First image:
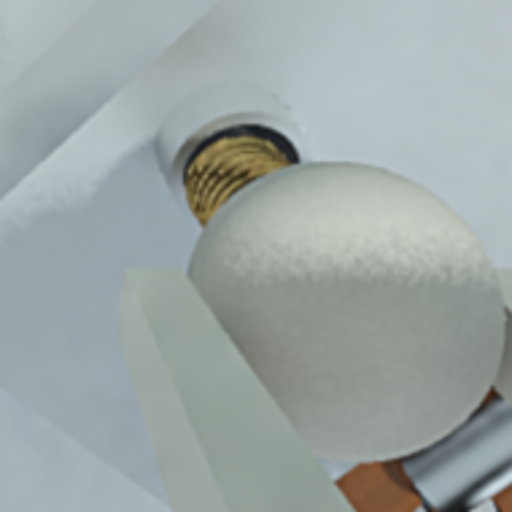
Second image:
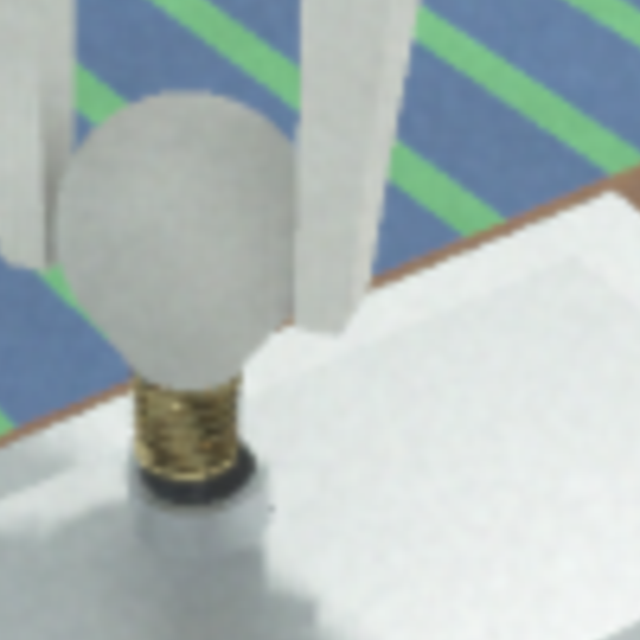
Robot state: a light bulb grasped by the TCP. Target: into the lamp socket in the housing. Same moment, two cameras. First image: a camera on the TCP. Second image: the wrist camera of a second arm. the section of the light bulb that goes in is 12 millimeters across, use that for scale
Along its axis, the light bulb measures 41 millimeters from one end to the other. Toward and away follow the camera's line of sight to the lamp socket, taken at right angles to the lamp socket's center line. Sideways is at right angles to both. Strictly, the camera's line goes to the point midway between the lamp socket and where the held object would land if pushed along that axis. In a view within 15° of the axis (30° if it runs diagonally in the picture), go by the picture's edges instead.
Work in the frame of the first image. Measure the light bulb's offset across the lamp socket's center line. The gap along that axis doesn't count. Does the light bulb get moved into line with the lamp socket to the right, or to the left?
right
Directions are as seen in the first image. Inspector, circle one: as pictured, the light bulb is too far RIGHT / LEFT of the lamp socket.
Left
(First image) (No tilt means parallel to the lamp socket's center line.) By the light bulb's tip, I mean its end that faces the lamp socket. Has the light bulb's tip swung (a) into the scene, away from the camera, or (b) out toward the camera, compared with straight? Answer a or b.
a
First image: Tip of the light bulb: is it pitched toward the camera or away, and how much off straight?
Away, 6°
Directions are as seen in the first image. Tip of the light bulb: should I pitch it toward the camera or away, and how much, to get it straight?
Toward, 6°
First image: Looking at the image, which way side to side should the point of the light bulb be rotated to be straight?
Right
